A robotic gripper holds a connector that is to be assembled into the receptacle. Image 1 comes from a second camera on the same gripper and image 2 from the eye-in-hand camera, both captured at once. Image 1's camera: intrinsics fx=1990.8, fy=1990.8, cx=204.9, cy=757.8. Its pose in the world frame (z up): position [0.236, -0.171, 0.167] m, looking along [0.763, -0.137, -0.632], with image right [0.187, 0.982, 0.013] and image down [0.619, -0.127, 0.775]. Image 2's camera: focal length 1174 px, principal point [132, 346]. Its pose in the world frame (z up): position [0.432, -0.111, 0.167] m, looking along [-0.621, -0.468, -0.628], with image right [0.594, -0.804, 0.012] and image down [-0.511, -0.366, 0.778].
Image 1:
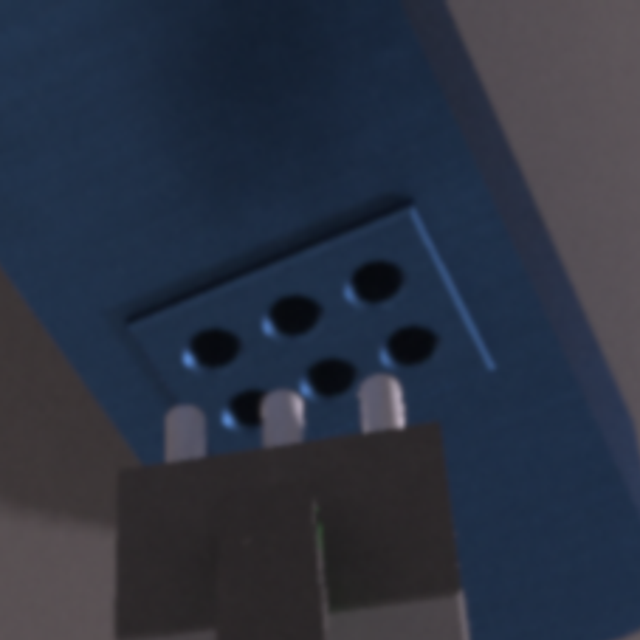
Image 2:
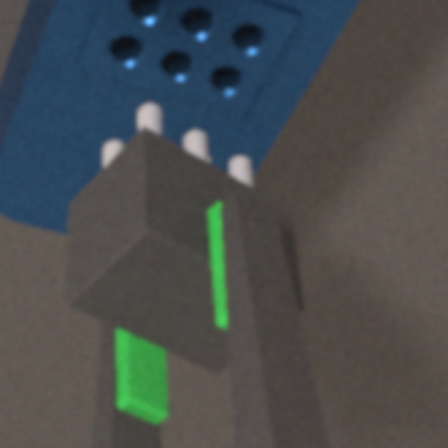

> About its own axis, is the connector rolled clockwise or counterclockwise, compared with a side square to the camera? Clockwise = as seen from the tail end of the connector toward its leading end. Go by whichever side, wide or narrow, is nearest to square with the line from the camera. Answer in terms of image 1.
Counterclockwise
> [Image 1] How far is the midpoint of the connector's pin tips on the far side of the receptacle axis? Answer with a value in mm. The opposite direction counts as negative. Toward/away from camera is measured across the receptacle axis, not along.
-5
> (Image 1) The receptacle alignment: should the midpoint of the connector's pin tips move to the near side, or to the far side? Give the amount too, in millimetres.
Far side, 5 mm
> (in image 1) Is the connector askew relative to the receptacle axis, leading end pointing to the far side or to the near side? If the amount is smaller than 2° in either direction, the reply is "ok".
ok
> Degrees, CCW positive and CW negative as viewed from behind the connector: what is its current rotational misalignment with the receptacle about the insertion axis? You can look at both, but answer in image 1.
-16.1°
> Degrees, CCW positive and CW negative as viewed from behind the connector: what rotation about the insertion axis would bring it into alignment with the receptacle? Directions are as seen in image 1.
16.1°
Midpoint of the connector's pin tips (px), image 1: [289, 441]
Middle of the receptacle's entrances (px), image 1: [312, 350]
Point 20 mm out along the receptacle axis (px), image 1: [323, 503]
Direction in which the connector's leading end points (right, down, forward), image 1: [-0.01, -0.77, 0.64]
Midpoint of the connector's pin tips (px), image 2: [178, 157]
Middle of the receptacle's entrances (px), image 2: [186, 45]
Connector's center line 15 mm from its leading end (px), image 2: [181, 234]
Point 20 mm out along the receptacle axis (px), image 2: [192, 135]
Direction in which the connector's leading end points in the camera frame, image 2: [-0.01, -0.78, 0.62]
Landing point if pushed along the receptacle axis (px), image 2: [173, 76]
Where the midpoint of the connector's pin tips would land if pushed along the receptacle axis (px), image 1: [281, 305]
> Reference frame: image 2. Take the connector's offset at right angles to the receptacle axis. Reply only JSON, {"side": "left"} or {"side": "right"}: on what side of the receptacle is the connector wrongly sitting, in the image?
{"side": "left"}
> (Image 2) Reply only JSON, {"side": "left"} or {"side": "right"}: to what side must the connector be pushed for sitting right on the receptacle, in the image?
{"side": "right"}
